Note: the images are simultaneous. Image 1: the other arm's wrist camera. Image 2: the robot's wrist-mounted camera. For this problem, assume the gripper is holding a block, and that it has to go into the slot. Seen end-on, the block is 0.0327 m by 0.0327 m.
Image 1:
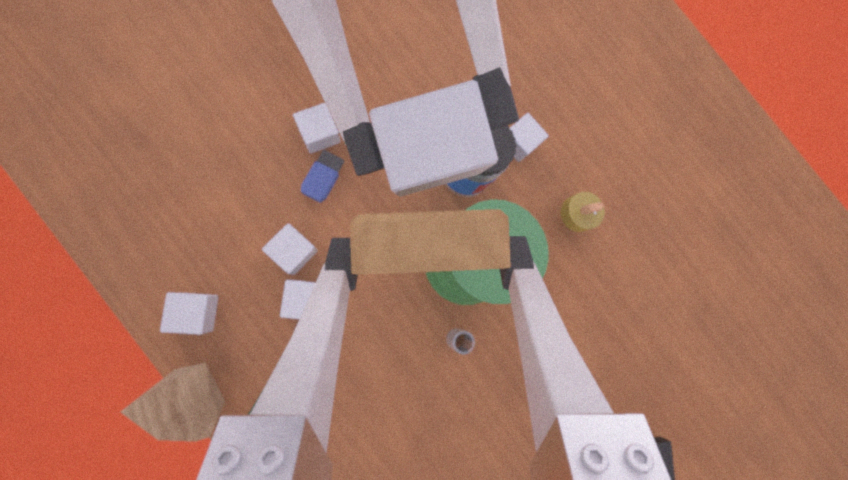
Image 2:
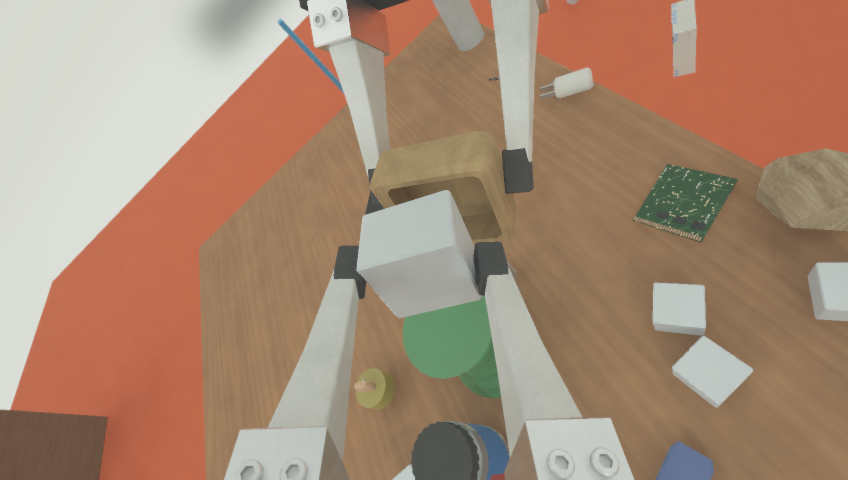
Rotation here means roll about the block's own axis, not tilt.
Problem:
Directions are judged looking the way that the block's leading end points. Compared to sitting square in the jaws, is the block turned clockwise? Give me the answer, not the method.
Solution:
no
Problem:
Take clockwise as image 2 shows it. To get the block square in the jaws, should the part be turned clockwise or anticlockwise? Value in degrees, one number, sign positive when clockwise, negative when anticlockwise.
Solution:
21
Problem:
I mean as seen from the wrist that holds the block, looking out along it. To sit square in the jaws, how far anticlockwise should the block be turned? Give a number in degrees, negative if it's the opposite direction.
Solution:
-21
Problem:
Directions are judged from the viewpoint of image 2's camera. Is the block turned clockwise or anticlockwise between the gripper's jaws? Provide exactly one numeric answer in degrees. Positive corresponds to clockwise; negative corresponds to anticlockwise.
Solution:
-21
